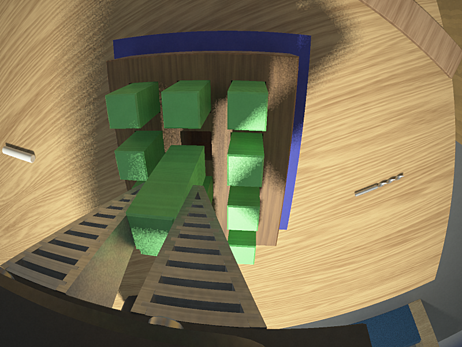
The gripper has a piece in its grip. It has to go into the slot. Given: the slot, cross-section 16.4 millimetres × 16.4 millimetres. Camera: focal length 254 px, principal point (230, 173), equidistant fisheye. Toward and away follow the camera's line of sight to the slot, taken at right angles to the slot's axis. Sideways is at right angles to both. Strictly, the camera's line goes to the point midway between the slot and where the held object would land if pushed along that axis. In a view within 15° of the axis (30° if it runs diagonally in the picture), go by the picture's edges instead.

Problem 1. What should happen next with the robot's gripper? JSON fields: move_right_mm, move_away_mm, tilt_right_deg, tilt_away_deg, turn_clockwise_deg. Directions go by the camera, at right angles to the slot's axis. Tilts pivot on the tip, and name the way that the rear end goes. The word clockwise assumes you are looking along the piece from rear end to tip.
{"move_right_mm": 0.2, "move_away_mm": 0.3, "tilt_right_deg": 0, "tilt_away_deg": 0, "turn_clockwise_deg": 0}
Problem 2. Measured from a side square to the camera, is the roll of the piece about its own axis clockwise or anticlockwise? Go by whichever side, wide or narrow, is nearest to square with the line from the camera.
anticlockwise
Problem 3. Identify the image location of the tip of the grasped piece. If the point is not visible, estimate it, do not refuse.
(188, 160)
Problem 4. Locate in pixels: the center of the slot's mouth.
(196, 145)
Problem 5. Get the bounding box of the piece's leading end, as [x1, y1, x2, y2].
[173, 145, 204, 173]
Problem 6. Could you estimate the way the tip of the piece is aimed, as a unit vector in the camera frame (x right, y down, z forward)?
[0.08, -0.49, 0.87]
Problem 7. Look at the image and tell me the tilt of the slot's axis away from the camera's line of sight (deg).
26.2°
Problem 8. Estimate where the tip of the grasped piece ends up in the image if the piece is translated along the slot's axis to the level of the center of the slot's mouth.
(196, 145)
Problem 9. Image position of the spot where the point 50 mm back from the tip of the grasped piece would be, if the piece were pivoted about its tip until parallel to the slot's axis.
(153, 235)
